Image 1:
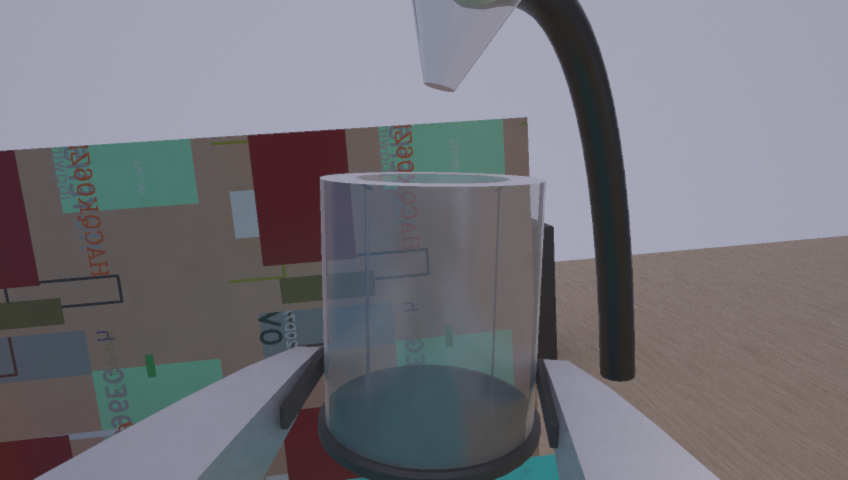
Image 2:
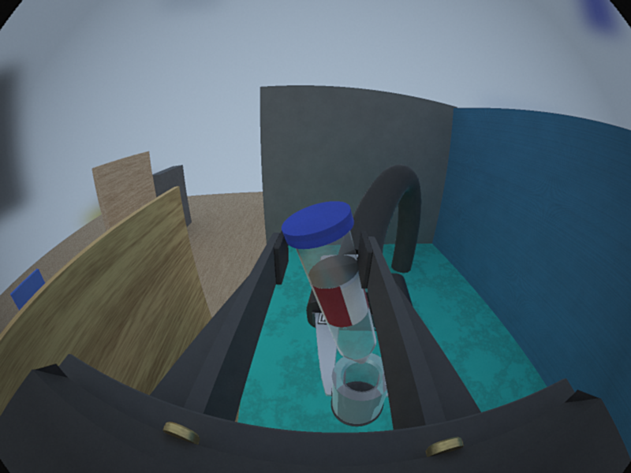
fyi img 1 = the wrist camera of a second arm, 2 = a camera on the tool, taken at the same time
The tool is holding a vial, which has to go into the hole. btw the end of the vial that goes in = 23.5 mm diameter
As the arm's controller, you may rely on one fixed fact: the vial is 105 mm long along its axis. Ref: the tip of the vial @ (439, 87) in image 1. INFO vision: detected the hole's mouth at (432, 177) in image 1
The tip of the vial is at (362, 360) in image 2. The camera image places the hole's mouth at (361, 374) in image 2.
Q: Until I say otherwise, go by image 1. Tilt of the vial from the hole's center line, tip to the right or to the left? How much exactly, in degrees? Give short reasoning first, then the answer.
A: Tip at (439, 87)
10 mm back along its center line: (452, 32)
If it were straight, that would be at (440, 30)
The difference has a component of 12.7 px to the right
At about 5.51 px/mm, that's 12.7 / 5.51 = 2.3 mm
Its back end leans asin(2.3 / 10) = 13° that way, so its tip points to the left
=> 13 degrees left
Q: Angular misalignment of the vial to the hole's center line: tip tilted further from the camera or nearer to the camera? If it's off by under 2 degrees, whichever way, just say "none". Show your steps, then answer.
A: If it were straight, the vial would be seen about 96° from end-on
It's seen about 99° from end-on
Its back end leans 99 - 96 = 3° further from the camera, so its tip points nearer to the camera
=> nearer
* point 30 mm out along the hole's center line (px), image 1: (434, 12)
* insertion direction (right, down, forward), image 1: [-0.01, 0.98, 0.18]
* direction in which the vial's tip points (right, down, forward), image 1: [-0.24, 0.96, 0.11]
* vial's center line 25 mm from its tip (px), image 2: (355, 339)
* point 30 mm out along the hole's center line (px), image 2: (365, 350)
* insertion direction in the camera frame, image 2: [0.06, 0.89, 0.45]
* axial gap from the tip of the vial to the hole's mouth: 16.7 mm
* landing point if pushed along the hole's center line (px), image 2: (360, 373)
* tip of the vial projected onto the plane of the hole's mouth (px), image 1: (437, 178)
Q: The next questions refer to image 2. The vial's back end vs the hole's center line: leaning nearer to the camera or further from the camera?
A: nearer
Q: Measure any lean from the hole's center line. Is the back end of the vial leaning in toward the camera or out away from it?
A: toward
